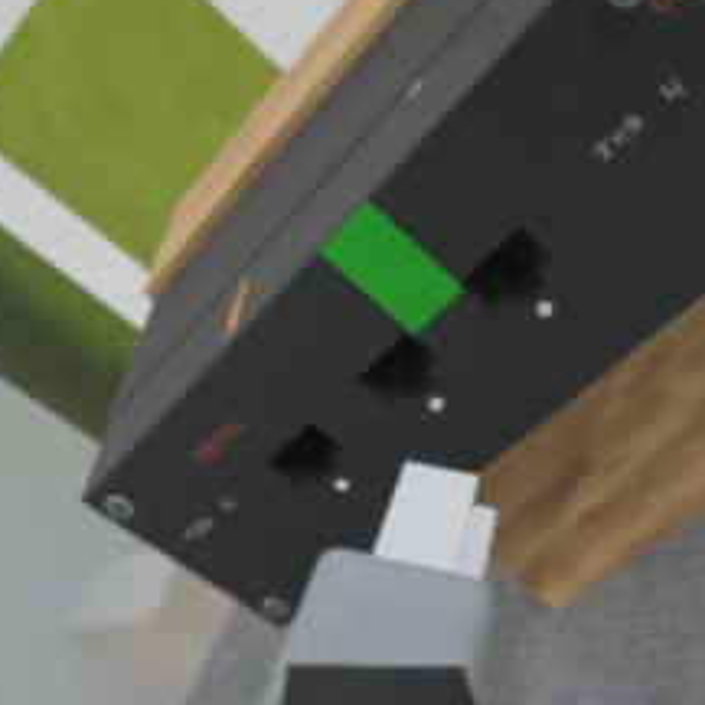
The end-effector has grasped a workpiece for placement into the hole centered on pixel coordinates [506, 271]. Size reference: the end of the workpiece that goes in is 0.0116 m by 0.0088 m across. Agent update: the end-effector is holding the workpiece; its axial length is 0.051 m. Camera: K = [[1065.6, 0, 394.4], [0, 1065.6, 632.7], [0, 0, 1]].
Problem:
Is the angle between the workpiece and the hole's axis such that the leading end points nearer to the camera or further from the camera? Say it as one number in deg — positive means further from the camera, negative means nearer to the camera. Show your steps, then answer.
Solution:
If it were straight, the workpiece would be seen about 40° from end-on
It's seen about 40° from end-on
Its tail end leans 40 - 40 = 0°
Answer: 0

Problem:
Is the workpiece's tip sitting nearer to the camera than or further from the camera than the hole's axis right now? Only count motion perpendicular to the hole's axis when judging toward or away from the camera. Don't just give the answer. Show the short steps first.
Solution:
Leading end at (435, 516), hole at (506, 271)
Gap along the axis ≈ 70.9 mm
Pushed straight in, it lands at (439, 193)
Its miss has a component of 82.4 px nearer to the camera
Scale that way ≈ 6.7 px/mm
Offset = 82.4 / 6.7 = 12.3 mm
Answer: Nearer

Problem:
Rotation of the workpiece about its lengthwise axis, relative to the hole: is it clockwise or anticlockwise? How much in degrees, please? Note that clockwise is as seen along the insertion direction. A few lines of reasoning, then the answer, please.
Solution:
Across its leading end, its midline runs from (390, 507) to (481, 526)
Matched to the hole, that would run from (402, 486) to (468, 546)
So it's rolled about 39° anticlockwise
Answer: 39° anticlockwise

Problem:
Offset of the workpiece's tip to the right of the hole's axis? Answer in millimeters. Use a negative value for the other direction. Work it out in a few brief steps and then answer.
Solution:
Leading end at (435, 516), hole at (506, 271)
Gap along the axis ≈ 70.9 mm
Pushed straight in, it lands at (439, 193)
Its miss has a component of 63.3 px to the left
Scale that way ≈ 6.97 px/mm
Offset = 63.3 / 6.97 = 9.1 mm
Answer: -9.1

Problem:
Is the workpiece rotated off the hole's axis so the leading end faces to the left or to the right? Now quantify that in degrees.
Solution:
11° right

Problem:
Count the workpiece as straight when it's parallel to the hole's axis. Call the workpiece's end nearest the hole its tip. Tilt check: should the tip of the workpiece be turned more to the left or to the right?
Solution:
left
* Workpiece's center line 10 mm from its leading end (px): (413, 588)
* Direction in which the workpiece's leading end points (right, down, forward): [0.22, -0.70, 0.68]
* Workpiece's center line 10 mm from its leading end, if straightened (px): (435, 590)
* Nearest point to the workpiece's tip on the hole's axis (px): (532, 606)
